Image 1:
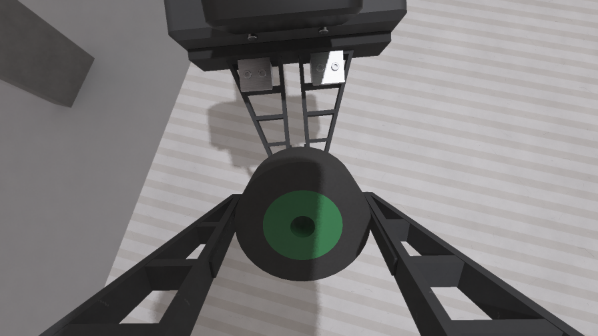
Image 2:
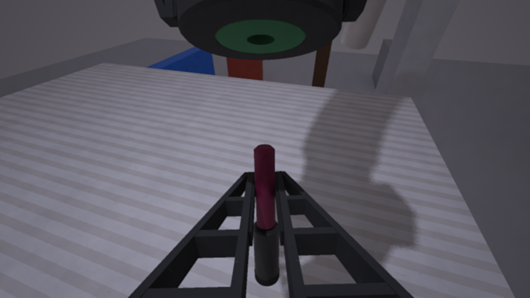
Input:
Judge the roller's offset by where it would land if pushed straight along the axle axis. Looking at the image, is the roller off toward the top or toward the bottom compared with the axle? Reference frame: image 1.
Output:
It's off toward the top of the image.
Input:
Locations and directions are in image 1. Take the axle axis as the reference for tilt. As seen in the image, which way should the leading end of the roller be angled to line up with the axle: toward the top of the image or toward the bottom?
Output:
bottom
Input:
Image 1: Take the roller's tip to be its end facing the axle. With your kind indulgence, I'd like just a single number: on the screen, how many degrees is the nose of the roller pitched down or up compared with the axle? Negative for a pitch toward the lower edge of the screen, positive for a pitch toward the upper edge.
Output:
+11°
